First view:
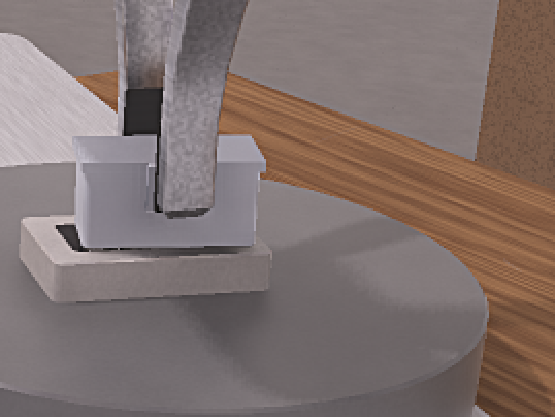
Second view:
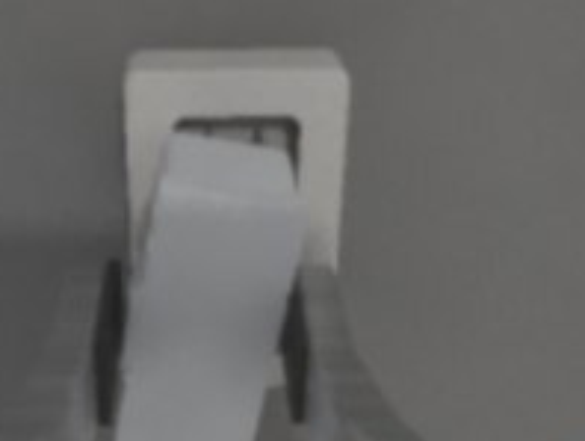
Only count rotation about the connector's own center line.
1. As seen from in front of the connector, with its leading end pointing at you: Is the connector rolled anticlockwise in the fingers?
yes

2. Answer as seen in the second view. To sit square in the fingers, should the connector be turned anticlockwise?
yes

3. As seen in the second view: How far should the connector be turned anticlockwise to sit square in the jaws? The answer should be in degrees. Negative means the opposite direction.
10

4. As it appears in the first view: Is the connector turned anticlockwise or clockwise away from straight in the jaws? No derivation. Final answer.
clockwise

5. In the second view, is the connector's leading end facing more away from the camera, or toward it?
away
